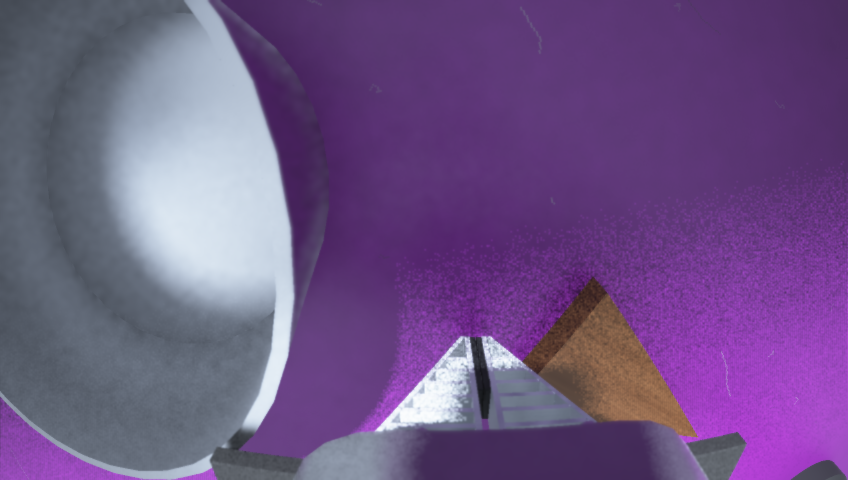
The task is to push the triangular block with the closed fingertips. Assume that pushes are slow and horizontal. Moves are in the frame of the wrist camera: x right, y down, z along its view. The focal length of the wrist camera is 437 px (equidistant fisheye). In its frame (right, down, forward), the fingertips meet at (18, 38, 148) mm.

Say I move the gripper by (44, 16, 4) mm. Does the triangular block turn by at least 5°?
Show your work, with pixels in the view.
The push goes from (474, 350) to (585, 384).
In the view, it goes mostly right.
The center of mass is at (608, 377).
The push's line passes below the center of mass.
Pushing right, below the center of mass, turns it counterclockwise.
Answer: Yes.

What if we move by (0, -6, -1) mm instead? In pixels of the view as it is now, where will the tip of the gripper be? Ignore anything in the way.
(475, 333)

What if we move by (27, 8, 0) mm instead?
(547, 369)

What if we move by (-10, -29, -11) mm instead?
(447, 268)
